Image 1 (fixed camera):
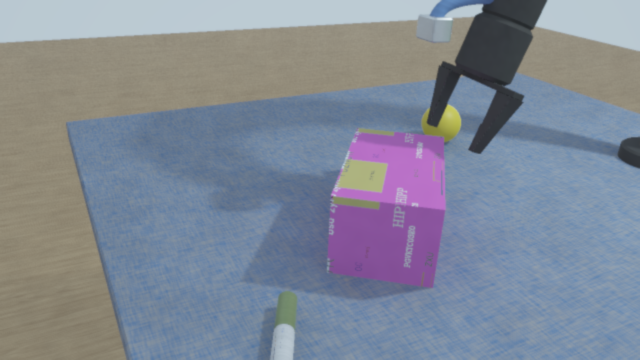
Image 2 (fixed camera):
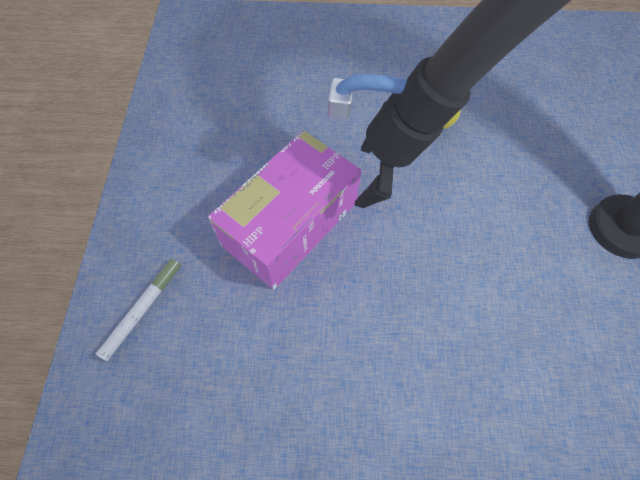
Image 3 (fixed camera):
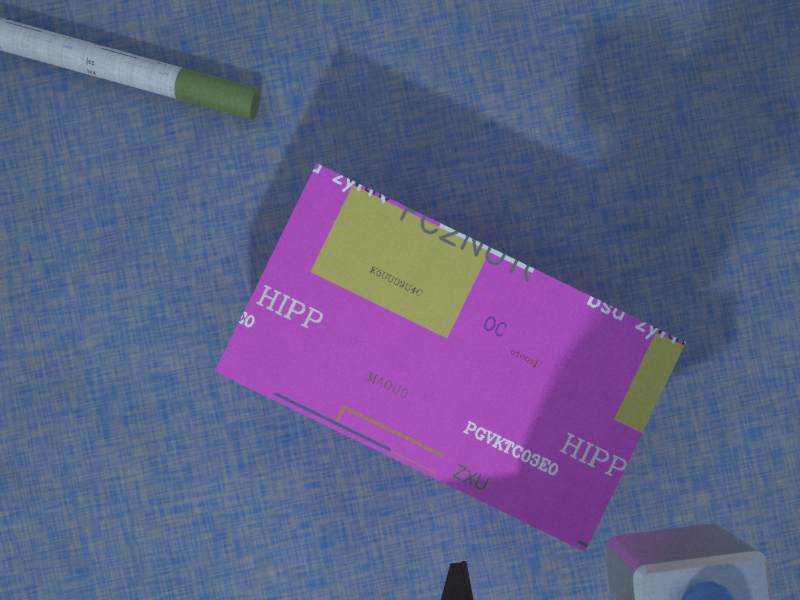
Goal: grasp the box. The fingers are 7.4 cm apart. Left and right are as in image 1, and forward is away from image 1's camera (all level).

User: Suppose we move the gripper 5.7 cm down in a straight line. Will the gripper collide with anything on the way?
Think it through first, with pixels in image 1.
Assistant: Path of the gripper's tip: (451, 138) to (444, 184)
Height above the table: 8.3 cm to 2.6 cm
Nothing is in the way.
Answer: No
